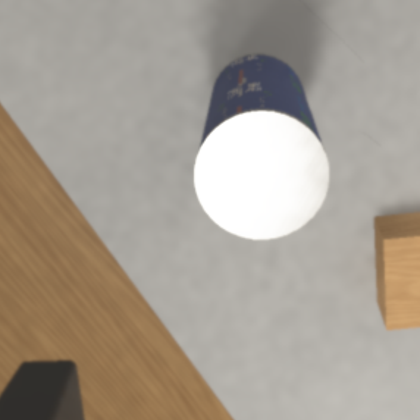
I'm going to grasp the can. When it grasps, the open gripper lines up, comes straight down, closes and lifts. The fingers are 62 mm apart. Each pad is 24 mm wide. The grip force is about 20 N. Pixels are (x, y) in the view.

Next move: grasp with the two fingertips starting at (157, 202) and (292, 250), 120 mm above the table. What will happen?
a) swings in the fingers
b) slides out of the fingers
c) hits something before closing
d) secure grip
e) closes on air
b
